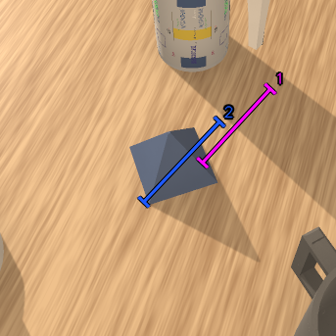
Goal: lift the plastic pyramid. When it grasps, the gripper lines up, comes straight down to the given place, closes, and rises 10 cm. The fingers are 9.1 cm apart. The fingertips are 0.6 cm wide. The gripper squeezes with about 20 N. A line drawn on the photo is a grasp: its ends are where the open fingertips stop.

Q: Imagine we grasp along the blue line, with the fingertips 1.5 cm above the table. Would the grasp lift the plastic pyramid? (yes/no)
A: no
